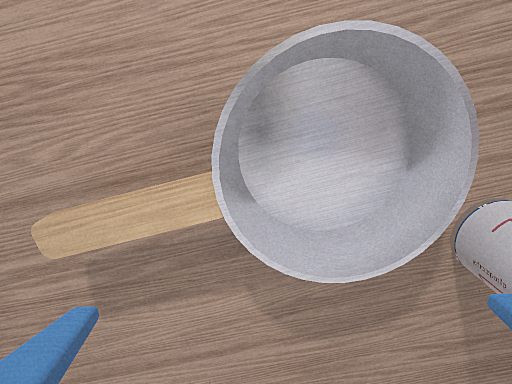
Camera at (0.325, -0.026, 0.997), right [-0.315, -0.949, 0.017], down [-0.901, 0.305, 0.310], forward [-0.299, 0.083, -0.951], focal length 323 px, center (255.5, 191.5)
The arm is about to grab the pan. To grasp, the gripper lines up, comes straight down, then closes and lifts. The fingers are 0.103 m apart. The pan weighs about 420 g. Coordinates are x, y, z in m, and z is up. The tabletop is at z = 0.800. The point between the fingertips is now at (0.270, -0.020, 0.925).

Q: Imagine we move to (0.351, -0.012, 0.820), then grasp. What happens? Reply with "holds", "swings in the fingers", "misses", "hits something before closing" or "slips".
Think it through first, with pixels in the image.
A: Open fingertips: (104, 47) and (310, 42)
Their height above the table: 0.020 m
Way in: a finger hits the pan at (333, 31).
Answer: hits something before closing

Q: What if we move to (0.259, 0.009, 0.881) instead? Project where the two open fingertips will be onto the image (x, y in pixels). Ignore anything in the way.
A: (94, 280) and (345, 272)

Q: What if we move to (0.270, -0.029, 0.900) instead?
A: (157, 254) and (462, 245)
